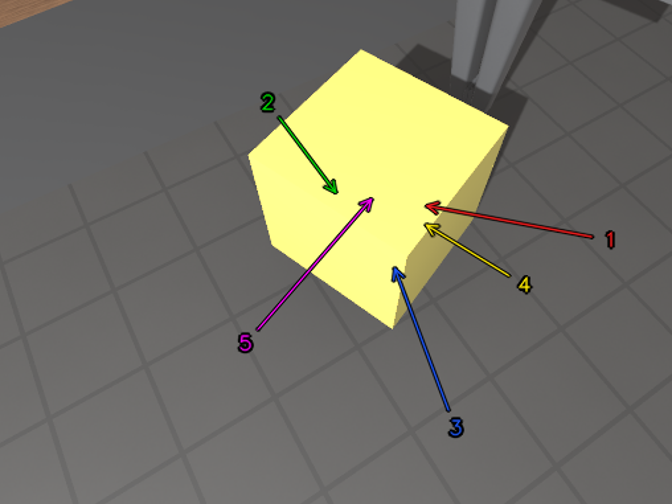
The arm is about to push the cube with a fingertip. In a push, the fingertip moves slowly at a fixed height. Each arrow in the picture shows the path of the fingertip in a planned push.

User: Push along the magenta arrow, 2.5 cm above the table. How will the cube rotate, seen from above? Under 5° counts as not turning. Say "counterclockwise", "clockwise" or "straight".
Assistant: straight
